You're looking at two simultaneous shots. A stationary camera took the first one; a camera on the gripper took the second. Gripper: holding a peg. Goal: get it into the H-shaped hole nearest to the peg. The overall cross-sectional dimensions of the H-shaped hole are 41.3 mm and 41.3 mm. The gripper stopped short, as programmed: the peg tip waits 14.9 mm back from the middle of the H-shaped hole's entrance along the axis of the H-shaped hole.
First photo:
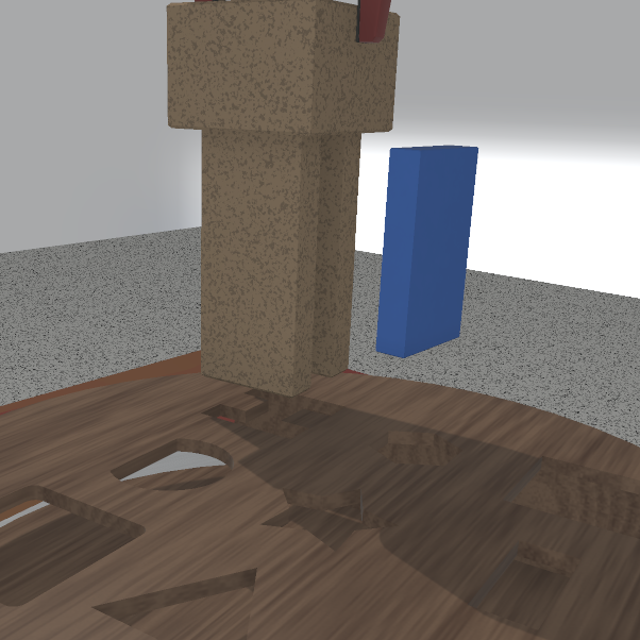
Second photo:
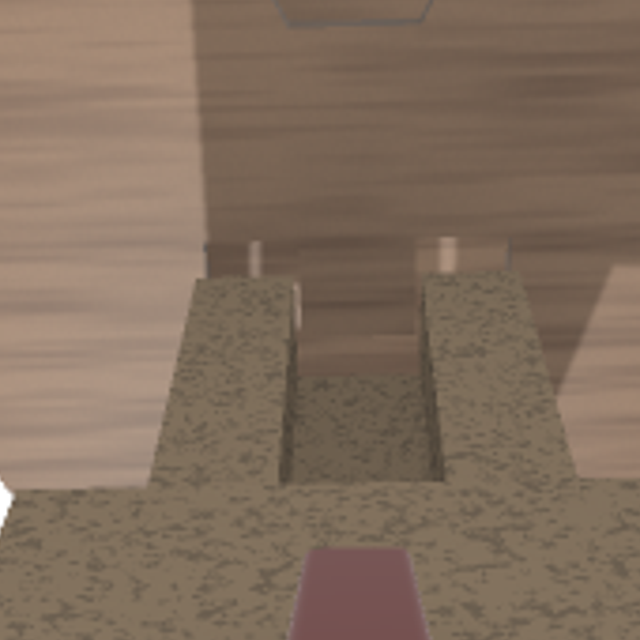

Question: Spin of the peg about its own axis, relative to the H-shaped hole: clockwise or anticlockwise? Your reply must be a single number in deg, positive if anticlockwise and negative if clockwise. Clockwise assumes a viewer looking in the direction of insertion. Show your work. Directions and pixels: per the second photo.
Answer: Across its tip, its midline runs from (217, 436) to (502, 430)
Matched to the H-shaped hole, that would run from (217, 436) to (502, 430)
So it's rolled about 0°
So: 0
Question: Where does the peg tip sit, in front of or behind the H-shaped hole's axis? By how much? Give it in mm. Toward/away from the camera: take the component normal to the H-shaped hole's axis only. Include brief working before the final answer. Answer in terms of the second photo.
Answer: The second photo: tip at (359, 433), H-shaped hole at (359, 396)
The first photo: tip at (275, 374), H-shaped hole at (274, 409)
Let g be the gap along the axis, d the offset away from the second photo's camera, and s the offset to the right in the second photo
s ≈ 0.0 mm
In the second photo it looks 4.7 mm out along the axis: 0.31 g + 0.95 d = 4.7
In the first photo it looks 13.9 mm out along the axis: 0.93 g + 0.19 d - 0.3 s = 13.9
Solving: g = 14.9 mm, d = 0.1 mm
So: 0.1 mm behind
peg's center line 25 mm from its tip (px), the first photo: (277, 311)
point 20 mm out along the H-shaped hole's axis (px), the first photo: (276, 361)
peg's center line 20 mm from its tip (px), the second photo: (360, 490)
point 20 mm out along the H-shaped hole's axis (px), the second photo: (359, 446)
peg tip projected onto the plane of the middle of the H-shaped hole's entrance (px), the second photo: (359, 396)
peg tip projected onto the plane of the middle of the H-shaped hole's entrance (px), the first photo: (274, 409)
